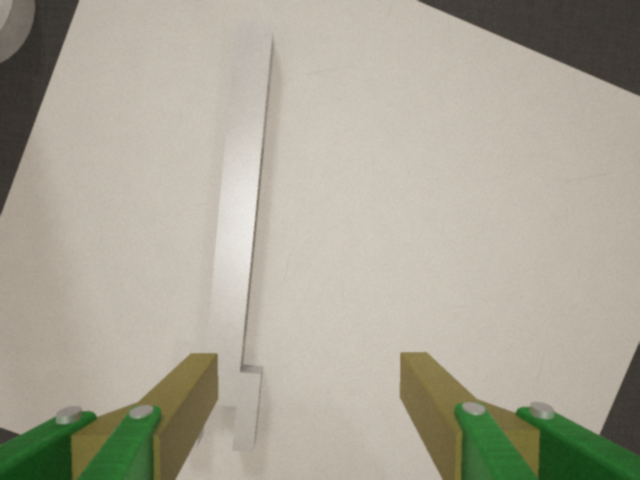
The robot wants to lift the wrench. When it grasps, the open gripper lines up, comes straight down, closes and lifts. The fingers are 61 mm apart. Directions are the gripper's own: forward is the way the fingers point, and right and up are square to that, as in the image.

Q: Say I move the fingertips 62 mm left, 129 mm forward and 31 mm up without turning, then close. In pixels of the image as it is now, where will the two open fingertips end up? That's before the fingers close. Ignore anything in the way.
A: [174, 253] and [264, 253]

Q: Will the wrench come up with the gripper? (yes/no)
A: yes
